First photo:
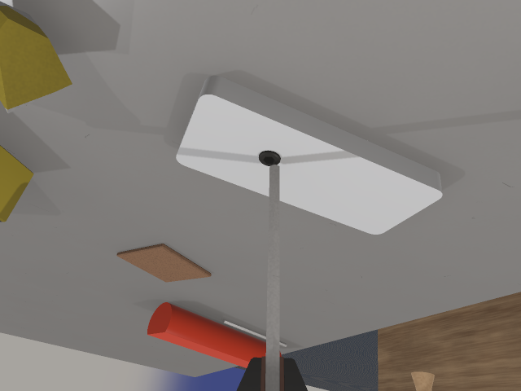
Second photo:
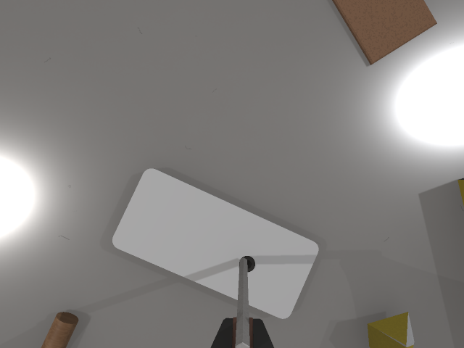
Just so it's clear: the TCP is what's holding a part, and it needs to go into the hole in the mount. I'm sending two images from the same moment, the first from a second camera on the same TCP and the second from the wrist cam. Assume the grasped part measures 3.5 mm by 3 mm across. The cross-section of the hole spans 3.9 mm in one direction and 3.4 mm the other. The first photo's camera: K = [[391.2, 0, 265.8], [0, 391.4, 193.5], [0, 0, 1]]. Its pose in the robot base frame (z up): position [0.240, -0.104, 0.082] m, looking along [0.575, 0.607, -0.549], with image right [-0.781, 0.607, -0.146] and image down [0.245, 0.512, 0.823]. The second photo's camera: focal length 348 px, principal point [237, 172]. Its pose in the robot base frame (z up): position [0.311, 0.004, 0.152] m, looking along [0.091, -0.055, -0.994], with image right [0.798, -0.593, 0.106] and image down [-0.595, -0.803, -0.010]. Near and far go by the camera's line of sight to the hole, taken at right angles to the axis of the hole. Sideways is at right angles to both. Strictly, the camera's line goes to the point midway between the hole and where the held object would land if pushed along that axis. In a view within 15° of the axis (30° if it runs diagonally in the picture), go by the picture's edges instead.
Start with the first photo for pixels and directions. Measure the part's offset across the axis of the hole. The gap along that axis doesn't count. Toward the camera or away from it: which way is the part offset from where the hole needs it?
Away
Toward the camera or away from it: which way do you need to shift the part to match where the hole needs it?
Toward
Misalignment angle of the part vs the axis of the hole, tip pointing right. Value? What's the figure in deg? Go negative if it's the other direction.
-7.1
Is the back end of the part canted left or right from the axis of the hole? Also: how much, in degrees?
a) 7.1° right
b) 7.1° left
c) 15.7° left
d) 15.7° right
a
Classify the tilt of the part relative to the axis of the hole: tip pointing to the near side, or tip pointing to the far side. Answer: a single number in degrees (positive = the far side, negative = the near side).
2.0
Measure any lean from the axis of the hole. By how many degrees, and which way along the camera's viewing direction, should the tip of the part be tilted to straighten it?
2.0° toward the camera
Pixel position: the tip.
[274, 167]
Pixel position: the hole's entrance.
[269, 160]
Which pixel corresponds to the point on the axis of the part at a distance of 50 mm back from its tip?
[272, 336]
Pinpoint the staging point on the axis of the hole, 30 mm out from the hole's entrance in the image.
[253, 249]
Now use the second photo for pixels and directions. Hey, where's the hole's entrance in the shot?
[247, 264]
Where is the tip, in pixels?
[243, 261]
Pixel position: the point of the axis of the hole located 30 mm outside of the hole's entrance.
[259, 287]
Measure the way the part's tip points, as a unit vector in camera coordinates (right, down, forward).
[0.02, -0.01, 1.00]
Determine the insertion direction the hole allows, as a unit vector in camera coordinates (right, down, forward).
[-0.11, 0.01, 0.99]
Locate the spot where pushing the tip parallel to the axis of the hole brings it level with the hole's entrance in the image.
[243, 260]
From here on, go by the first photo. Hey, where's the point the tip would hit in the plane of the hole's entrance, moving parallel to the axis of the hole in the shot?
[275, 164]
